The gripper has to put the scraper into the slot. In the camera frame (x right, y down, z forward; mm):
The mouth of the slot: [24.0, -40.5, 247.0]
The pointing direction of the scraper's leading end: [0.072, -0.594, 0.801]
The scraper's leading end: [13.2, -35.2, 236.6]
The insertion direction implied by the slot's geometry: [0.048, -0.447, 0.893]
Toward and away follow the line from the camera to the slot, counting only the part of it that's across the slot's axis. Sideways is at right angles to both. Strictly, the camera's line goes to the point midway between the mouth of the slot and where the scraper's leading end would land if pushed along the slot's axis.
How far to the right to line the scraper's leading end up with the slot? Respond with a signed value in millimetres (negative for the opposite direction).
10

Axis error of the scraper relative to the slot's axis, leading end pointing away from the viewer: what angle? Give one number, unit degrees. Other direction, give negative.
-10

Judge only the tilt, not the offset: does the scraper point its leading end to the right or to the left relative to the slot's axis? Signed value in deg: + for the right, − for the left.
2
